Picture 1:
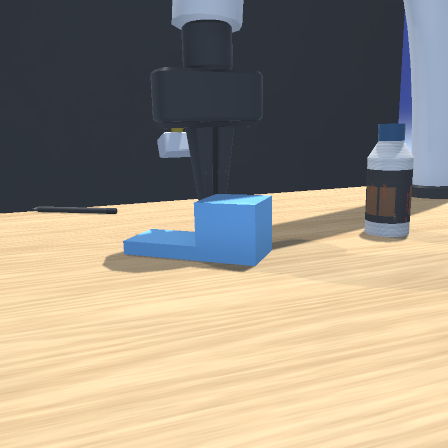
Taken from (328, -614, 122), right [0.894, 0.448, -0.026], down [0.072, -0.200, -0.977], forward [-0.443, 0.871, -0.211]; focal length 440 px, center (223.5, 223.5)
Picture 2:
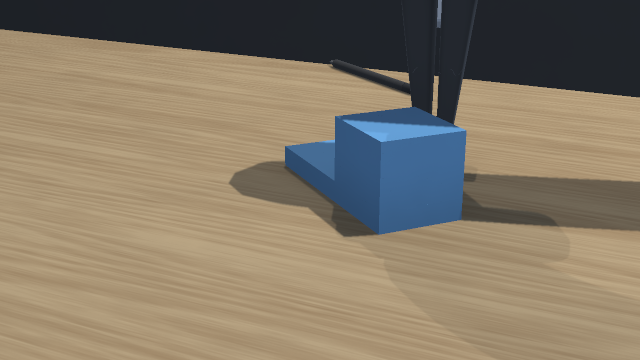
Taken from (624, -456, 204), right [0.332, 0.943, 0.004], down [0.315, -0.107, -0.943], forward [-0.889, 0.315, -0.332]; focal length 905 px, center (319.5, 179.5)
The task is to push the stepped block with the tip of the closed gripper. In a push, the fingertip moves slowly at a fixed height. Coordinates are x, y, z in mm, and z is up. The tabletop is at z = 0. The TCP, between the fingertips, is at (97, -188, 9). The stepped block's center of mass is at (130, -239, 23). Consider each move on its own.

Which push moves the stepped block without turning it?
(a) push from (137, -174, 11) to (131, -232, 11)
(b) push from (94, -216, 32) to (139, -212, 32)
(a)

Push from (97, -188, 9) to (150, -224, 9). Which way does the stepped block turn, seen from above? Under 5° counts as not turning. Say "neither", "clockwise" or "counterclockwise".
clockwise

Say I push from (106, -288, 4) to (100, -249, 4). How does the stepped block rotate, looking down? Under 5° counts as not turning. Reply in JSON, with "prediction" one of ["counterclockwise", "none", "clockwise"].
{"prediction": "clockwise"}

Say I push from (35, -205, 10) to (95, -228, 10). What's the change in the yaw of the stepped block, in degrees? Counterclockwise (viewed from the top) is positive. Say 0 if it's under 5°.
19

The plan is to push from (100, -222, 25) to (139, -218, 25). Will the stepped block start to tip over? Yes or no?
No

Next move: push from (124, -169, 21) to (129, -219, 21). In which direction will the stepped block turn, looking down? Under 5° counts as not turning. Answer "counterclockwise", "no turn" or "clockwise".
no turn

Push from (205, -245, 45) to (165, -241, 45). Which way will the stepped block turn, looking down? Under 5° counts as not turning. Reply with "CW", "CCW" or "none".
none

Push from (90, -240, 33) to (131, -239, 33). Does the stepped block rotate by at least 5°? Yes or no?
No
